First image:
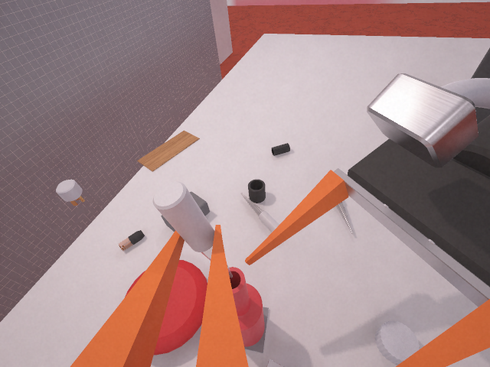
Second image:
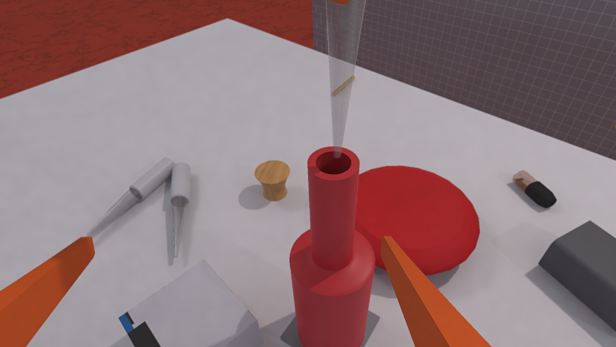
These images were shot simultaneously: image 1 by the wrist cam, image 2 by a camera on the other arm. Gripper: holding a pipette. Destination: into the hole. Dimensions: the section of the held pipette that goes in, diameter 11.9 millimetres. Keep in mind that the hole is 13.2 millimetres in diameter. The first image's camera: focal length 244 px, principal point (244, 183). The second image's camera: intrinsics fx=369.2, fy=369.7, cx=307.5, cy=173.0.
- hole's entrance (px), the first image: (231, 279)
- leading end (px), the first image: (231, 276)
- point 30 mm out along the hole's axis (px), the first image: (225, 261)
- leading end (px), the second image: (337, 156)
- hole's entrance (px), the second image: (333, 162)
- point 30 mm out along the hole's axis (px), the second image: (334, 89)
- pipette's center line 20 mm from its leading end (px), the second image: (339, 104)
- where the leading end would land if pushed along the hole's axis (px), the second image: (336, 163)
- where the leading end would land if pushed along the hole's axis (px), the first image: (231, 277)
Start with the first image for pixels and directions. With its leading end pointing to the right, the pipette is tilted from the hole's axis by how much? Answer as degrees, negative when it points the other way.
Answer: +9
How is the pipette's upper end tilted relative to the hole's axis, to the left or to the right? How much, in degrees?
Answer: 9° left
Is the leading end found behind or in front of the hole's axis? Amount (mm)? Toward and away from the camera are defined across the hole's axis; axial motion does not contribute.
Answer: 1.3 mm behind
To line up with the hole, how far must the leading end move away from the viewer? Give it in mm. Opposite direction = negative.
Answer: -1.3
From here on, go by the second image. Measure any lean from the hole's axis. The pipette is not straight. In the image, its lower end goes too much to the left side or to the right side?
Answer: left
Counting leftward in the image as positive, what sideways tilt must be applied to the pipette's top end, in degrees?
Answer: 2°
